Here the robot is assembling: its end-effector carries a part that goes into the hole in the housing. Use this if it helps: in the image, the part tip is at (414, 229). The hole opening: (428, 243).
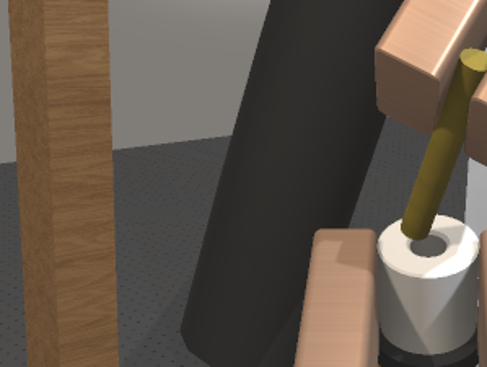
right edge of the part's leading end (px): (429, 231)
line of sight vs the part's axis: 46 degrees
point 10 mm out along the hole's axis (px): (428, 195)
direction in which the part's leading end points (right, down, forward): [-0.25, 0.65, 0.72]
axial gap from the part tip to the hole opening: 2.8 mm
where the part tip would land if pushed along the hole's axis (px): (414, 242)
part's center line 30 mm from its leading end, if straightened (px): (413, 73)
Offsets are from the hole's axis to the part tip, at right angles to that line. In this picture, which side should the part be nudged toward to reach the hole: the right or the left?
It should be nudged toward the right.
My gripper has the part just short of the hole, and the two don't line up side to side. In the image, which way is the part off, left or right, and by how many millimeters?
Left, 2.3 mm
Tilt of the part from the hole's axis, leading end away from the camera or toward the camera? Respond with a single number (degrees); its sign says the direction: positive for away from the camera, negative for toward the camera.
9
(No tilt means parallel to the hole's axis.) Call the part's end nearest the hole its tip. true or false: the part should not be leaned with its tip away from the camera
true
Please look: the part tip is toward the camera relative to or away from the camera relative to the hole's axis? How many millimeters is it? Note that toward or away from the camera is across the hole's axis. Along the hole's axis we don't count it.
away, 0.4 mm
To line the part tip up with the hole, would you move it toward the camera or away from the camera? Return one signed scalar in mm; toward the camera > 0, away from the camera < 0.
0.4
